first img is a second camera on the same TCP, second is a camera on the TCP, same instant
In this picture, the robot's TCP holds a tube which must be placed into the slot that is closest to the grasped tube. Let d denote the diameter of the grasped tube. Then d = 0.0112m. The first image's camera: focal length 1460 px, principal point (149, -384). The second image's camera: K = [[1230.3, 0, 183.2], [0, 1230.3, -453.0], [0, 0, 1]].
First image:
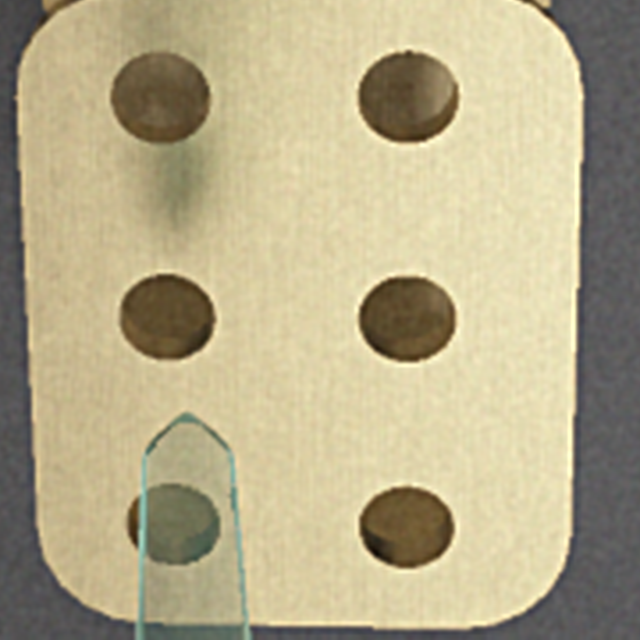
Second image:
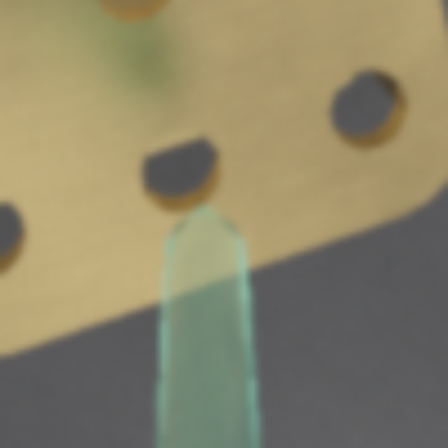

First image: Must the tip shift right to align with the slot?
No

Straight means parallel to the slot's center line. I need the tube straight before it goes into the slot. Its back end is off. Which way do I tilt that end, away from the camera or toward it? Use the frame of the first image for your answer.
Away from the camera.

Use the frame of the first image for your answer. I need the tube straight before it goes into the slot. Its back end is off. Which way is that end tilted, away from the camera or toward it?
Toward the camera.

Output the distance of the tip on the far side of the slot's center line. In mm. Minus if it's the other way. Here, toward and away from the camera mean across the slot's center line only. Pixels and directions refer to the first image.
+1

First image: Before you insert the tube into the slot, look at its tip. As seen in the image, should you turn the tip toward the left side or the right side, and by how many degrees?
The right side, 1.9 degrees

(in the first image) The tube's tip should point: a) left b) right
b
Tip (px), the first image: (186, 422)
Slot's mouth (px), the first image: (167, 317)
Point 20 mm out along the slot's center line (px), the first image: (161, 424)
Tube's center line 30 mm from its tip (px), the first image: (191, 583)
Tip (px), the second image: (204, 214)
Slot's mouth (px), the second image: (181, 172)
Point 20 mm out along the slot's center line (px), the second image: (205, 241)
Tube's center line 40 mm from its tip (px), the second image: (207, 404)
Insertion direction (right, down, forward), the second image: [-0.18, -0.01, 0.98]
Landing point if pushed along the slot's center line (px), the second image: (182, 152)
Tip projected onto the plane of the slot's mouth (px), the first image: (189, 323)

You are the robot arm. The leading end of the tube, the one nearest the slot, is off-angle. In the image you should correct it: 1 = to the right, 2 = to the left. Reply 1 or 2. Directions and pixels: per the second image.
2

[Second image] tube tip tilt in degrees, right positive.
10.0

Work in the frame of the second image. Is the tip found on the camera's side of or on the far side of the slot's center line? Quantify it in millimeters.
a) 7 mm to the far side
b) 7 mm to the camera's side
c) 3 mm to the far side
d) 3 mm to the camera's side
d

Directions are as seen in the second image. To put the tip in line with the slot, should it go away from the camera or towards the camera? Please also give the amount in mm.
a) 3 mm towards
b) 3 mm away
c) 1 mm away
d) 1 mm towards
b
